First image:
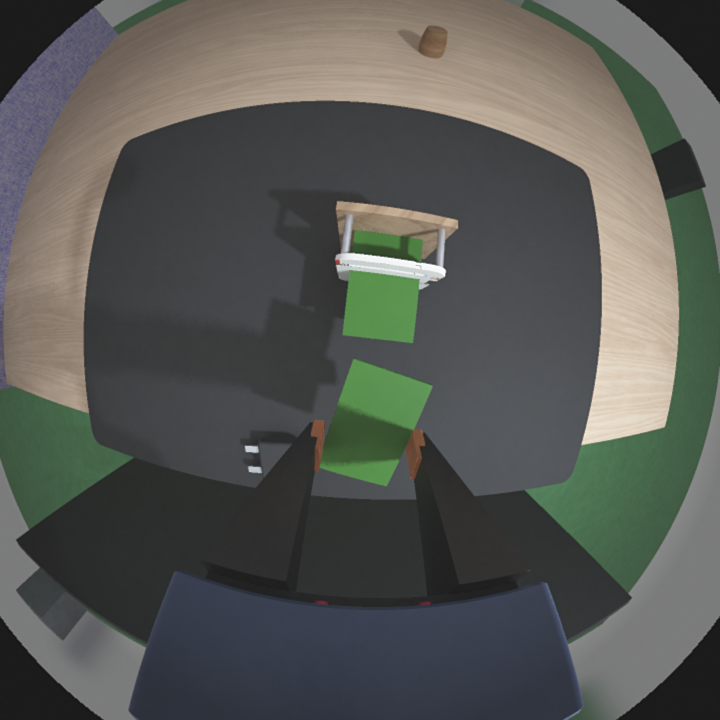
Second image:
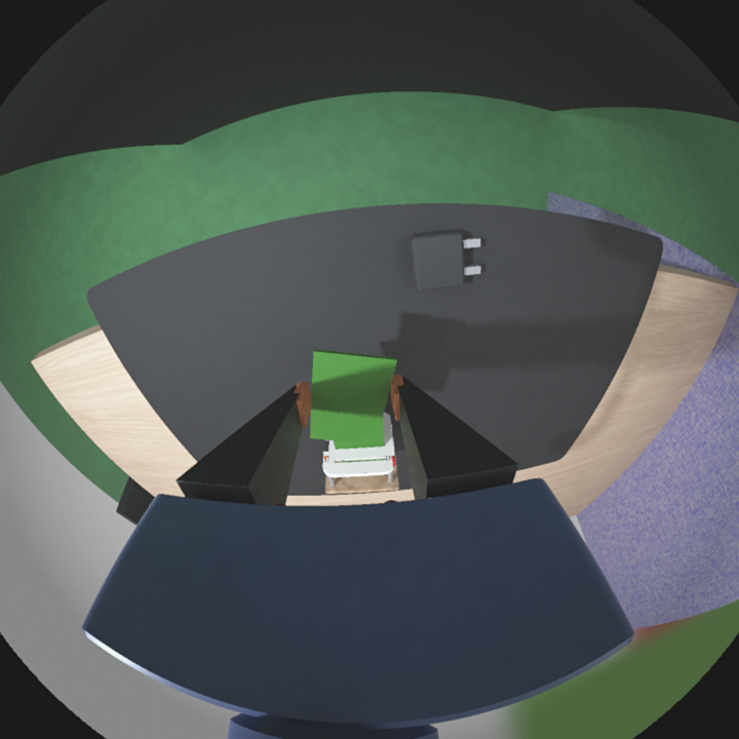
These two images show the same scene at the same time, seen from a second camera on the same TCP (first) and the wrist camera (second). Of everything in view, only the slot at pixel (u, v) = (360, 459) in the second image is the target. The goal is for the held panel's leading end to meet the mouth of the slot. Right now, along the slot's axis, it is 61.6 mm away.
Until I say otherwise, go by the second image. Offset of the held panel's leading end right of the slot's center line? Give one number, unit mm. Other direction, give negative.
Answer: -10.8
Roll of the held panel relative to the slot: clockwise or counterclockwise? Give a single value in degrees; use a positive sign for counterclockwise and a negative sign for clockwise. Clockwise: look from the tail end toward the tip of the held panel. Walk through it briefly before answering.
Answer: Across its tip, its midline runs from (310, 436) to (375, 442)
Matched to the slot, that would run from (310, 436) to (375, 442)
So it's rolled about 0°
=> 0
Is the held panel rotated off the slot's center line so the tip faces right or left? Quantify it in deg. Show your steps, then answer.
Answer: Tip at (342, 439)
50 mm back along its center line: (350, 388)
If it were straight, that would be at (332, 392)
The difference has a component of 18.7 px right
At about 1.61 px/mm, that's 18.7 / 1.61 = 11.6 mm
Its tail end leans asin(11.6 / 50) = 13° that way, so its tip points left
=> 13 degrees left
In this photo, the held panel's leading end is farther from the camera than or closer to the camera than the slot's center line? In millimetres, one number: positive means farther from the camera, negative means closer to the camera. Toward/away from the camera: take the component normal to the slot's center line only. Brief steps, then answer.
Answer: The second image: tip at (342, 439), slot at (360, 459)
The first image: tip at (394, 372), slot at (388, 269)
Let g be the gap along the axis, d the offset away from the second image's camera, and s the offset to the right in the second image
s ≈ -10.8 mm
In the second image it looks 16.9 mm out along the axis: 0.52 g + 0.85 d + 0.03 s = 16.9
In the first image it looks 55.9 mm out along the axis: 0.97 g + 0.23 d + 0.01 s = 55.9
Solving: g = 61.9 mm, d = -17.6 mm
=> -17.6
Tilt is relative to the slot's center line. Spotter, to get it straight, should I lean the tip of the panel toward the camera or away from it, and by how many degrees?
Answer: Away from the camera, 3°
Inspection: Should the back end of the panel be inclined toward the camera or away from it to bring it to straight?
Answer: The back end should be inclined 3° toward the camera.
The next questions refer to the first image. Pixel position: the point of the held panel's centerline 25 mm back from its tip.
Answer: (378, 410)
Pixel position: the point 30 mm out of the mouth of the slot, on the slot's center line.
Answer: (383, 316)
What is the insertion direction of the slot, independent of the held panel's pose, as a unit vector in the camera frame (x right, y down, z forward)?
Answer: [0.11, -0.99, -0.11]
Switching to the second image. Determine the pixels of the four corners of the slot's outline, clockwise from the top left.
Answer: (334, 459), (385, 456), (386, 459), (334, 462)
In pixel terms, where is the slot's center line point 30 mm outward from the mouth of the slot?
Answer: (357, 442)
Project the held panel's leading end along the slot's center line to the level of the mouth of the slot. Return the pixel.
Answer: (352, 477)
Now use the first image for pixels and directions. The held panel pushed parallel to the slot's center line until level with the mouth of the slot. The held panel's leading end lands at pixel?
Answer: (406, 264)
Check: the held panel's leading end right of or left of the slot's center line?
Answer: Right
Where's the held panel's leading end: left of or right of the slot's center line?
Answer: Right
